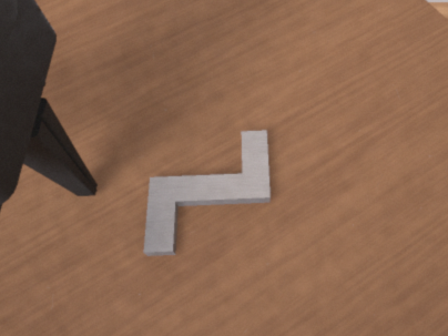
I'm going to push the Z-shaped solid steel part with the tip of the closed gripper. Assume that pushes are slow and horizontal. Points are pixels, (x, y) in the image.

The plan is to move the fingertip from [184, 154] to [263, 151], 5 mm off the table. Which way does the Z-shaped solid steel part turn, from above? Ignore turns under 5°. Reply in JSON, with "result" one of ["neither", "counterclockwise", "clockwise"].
{"result": "clockwise"}

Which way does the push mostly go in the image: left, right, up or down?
right
